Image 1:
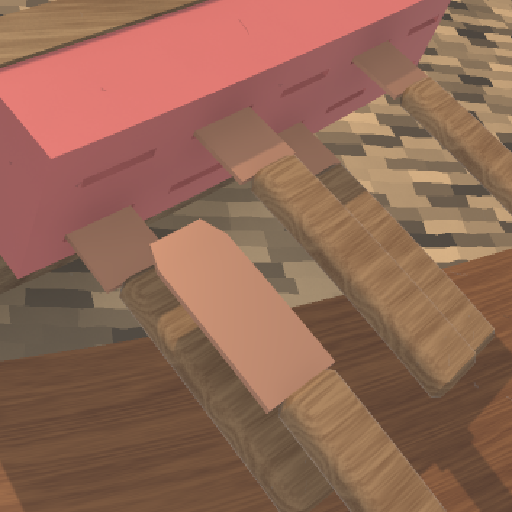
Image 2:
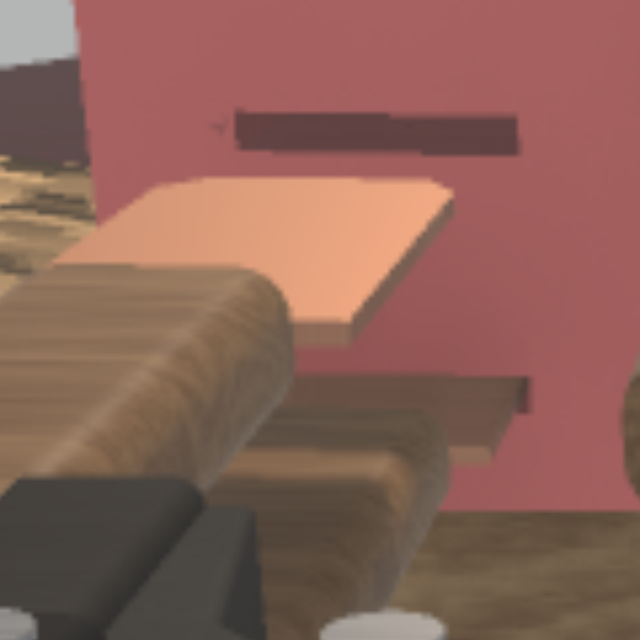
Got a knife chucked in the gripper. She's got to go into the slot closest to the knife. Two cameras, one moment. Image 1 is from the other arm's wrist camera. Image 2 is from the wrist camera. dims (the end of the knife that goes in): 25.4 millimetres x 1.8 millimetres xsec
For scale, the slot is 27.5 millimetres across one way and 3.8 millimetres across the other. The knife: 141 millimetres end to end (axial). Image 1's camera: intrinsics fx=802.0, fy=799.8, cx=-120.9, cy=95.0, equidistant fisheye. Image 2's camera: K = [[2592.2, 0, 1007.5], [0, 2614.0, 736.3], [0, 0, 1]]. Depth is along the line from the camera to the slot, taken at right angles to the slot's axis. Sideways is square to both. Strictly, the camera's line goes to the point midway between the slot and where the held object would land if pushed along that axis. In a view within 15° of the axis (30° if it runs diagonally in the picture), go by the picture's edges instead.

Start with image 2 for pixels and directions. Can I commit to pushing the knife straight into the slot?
Yes. It's lined up and straight, so push it straight in.
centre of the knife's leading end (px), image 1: [175, 232]
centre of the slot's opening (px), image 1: [119, 167]
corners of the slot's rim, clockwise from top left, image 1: [83, 179], [156, 147], [153, 156], [80, 188]
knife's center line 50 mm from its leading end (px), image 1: [290, 372]
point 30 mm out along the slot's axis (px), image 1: [184, 243]
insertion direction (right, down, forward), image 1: [-0.43, -0.63, 0.64]
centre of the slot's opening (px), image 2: [377, 134]
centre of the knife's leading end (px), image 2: [324, 183]
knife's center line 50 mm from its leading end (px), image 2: [181, 314]
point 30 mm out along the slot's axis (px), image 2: [314, 192]
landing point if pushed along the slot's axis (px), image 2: [377, 134]
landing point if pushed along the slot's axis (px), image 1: [119, 167]
